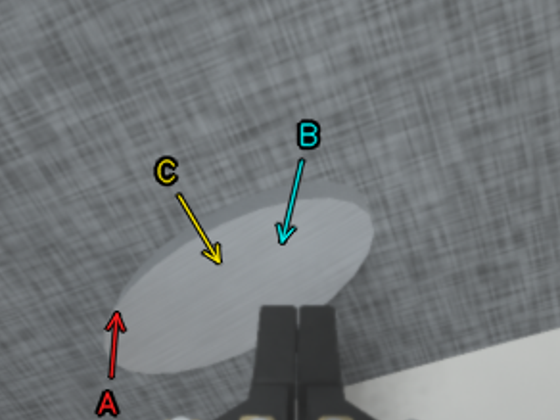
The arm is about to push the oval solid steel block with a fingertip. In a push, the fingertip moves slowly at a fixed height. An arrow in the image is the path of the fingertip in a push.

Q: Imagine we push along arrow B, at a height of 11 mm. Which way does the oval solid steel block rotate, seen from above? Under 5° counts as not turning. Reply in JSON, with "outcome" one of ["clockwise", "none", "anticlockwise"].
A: {"outcome": "clockwise"}
